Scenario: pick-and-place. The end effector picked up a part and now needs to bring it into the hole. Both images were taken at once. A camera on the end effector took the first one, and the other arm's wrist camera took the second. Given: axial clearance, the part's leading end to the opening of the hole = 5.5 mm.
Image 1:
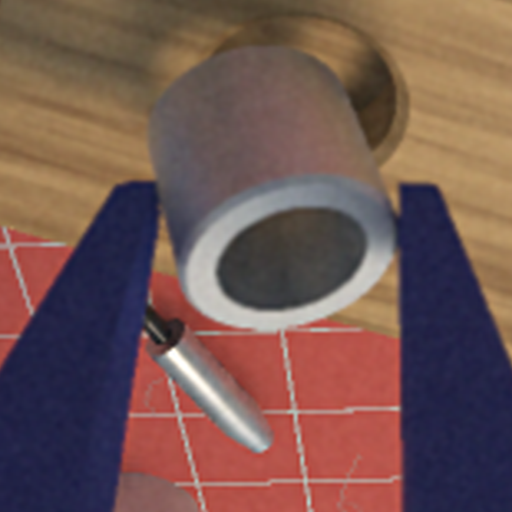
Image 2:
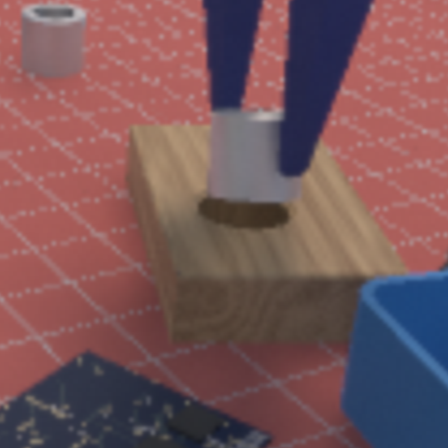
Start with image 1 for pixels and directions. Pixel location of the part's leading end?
[248, 126]

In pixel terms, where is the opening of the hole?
[296, 108]

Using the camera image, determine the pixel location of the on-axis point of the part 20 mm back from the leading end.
[290, 255]

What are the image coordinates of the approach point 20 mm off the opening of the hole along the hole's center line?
[287, 219]

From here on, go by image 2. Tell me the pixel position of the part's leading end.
[253, 195]

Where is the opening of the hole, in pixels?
[244, 206]

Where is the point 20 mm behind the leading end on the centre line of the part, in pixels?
[258, 115]

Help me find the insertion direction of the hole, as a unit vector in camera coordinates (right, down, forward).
[-0.03, 0.86, 0.52]

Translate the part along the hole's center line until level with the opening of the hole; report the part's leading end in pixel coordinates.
[250, 215]

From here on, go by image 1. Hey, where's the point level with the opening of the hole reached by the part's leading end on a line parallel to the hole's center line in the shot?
[252, 98]

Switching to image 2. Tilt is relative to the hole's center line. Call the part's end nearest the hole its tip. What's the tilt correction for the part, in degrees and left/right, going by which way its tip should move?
4° left

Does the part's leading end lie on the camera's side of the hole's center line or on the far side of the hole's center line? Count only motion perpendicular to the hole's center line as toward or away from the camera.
camera's side

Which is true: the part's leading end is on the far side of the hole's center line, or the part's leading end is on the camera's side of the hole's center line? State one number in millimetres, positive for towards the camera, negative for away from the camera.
5

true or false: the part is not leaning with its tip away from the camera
true

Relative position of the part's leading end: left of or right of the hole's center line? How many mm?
right, 2 mm

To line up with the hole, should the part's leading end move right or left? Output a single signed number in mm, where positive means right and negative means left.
-2
